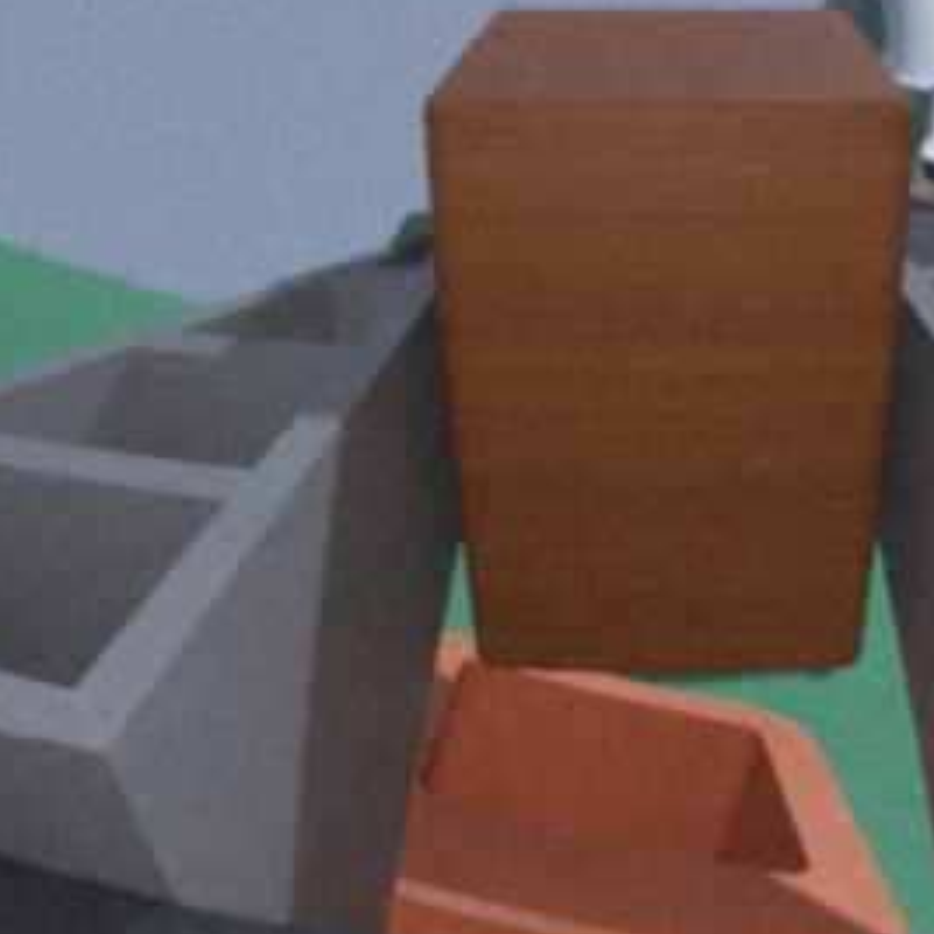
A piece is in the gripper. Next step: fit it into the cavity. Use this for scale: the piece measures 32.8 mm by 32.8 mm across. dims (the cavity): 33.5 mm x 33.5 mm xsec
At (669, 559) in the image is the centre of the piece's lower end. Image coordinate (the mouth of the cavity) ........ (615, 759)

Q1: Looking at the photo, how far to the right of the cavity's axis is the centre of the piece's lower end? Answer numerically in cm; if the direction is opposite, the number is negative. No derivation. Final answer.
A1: -0.09
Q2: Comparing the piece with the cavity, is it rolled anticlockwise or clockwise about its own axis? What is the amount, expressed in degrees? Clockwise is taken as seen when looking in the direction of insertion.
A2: 0 deg
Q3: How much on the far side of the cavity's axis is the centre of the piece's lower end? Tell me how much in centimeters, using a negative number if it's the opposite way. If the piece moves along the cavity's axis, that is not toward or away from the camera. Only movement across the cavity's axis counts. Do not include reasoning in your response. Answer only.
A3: 0.48
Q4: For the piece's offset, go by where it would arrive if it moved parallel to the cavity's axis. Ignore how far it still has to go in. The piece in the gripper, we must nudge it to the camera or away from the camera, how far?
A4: To the camera, 4.8 mm.
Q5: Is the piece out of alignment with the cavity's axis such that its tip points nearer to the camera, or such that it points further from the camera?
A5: Further
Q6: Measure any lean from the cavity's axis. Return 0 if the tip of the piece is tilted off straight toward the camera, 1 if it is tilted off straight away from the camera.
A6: 1
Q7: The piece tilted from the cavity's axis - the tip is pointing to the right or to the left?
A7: Right
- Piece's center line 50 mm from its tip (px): (669, 49)
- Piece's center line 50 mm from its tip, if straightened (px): (808, 66)
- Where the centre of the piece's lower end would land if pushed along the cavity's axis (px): (612, 738)
